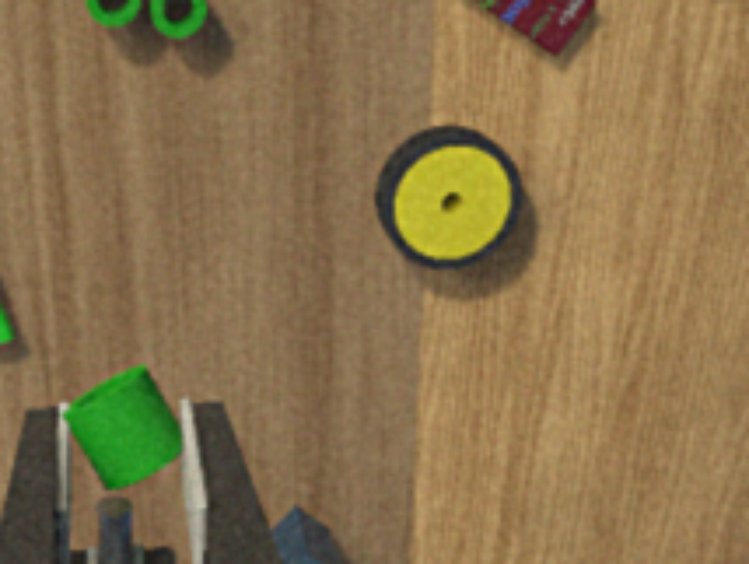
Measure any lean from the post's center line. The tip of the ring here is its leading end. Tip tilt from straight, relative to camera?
16° toward the camera.

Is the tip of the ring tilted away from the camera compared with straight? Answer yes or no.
no

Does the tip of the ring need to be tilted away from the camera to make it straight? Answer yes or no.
yes

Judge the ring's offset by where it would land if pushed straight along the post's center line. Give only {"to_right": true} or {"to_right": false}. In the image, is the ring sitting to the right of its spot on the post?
{"to_right": true}

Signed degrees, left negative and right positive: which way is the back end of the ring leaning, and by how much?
-28°
